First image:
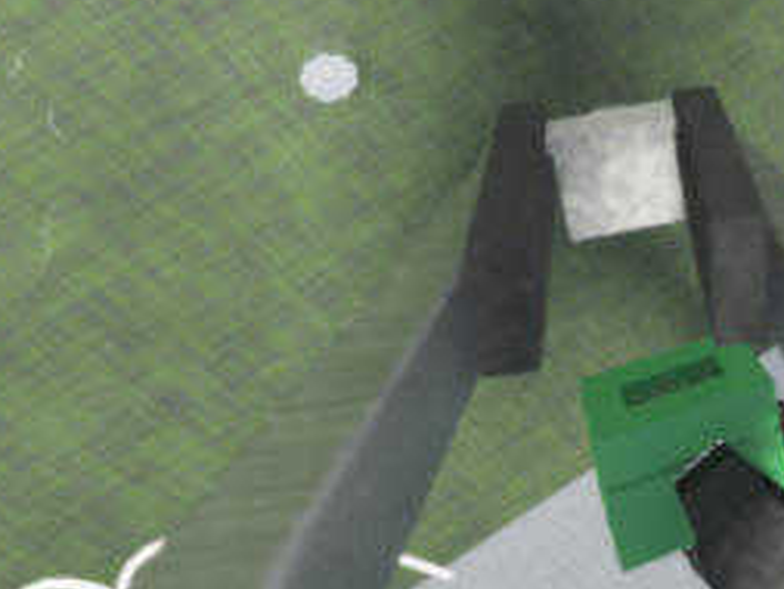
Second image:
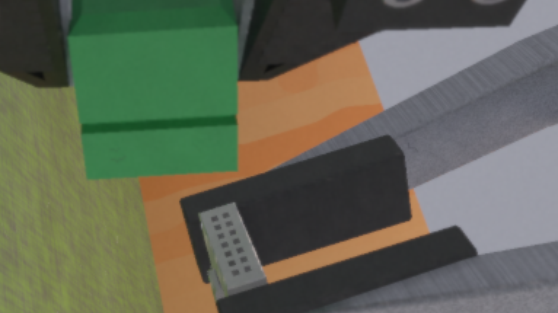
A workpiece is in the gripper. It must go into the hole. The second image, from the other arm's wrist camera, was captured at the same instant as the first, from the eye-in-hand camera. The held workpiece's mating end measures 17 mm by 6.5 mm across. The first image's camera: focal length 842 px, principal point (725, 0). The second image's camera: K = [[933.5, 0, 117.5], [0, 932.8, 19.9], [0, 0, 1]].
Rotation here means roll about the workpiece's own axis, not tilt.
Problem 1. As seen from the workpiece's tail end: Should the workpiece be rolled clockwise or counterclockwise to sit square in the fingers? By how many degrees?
0°
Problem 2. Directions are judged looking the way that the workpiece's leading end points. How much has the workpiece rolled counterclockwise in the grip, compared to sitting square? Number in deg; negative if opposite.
0
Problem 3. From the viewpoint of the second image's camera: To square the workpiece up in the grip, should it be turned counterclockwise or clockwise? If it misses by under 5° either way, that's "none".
none
